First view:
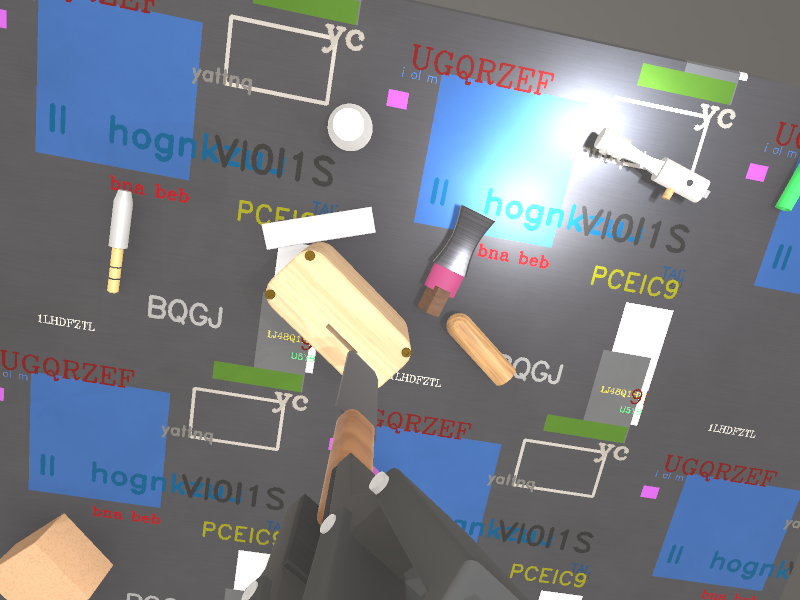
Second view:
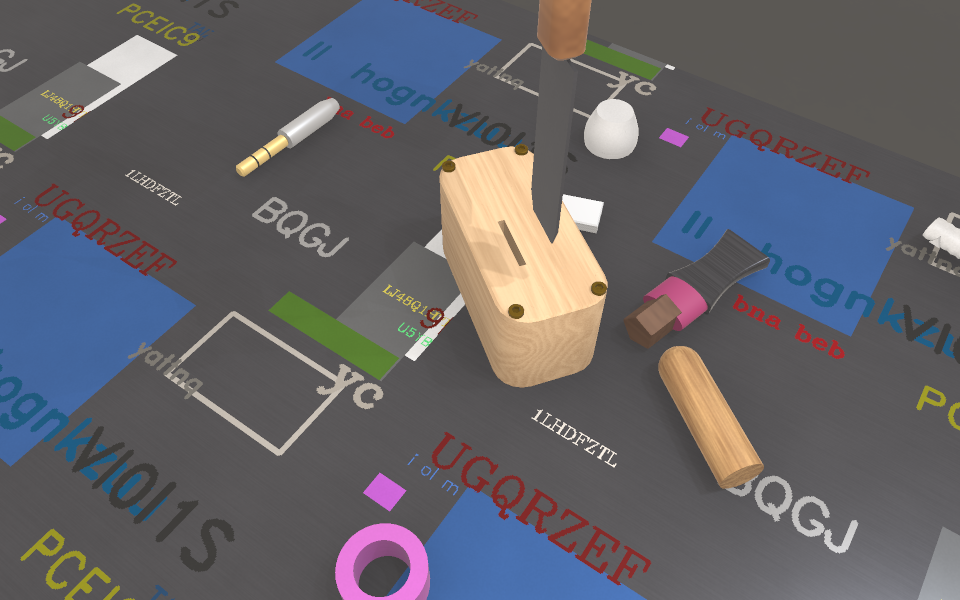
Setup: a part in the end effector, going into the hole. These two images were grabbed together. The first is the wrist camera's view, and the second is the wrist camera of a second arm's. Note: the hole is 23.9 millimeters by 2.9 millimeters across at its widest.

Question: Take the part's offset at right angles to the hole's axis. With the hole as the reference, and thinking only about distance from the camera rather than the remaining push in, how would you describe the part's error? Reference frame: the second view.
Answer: Closer to the camera than the target
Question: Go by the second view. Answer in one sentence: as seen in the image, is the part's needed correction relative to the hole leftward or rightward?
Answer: Its needed correction is leftward.
